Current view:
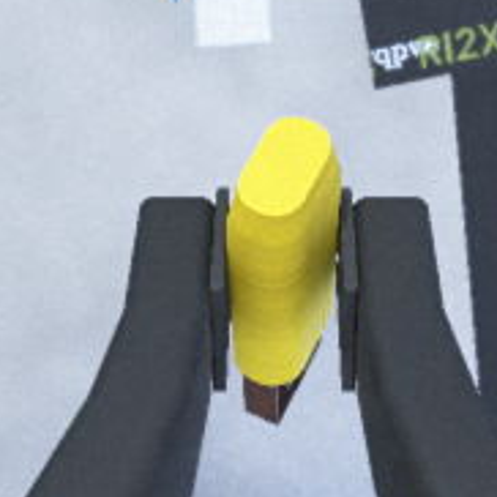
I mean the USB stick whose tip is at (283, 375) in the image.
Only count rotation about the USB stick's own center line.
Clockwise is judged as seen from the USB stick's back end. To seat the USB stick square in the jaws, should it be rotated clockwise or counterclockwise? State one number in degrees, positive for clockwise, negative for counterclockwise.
-25.6
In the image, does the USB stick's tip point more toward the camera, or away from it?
Away
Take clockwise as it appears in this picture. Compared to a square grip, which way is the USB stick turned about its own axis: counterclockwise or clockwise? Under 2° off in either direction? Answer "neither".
Clockwise
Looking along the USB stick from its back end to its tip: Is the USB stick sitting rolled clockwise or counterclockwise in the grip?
Clockwise
